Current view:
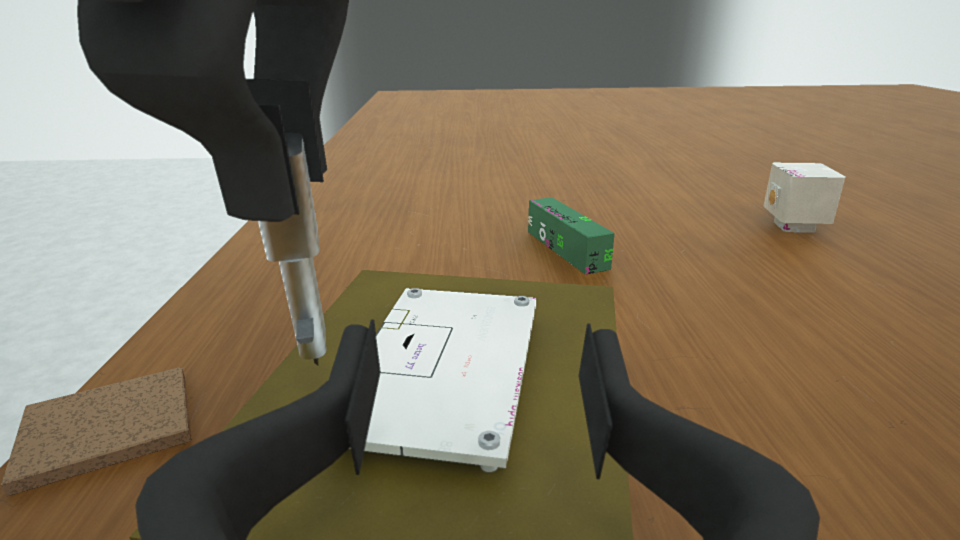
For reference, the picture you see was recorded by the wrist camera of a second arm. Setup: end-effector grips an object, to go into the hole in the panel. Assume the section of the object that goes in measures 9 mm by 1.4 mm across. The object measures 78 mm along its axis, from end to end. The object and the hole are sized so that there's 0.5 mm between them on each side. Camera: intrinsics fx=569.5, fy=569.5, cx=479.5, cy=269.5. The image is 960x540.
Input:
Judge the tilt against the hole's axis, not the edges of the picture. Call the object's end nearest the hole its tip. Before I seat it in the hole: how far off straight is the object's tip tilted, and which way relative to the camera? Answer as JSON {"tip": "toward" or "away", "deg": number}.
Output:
{"tip": "away", "deg": 10}
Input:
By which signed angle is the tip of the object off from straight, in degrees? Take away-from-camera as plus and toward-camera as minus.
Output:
+10°
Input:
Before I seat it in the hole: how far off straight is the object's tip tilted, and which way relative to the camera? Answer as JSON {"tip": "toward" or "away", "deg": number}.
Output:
{"tip": "away", "deg": 10}
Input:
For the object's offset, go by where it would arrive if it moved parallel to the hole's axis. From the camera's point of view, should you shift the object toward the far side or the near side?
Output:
The far side
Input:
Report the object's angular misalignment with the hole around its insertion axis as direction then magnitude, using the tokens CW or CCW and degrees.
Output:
CCW 24
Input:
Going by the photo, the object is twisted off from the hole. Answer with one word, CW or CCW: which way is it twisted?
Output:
CCW
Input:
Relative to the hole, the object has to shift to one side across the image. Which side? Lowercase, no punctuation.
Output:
right
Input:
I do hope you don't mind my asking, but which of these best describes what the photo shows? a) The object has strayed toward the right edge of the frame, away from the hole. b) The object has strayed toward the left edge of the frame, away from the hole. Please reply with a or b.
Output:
b
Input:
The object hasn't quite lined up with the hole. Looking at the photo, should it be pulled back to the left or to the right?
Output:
It should be pulled back to the right.
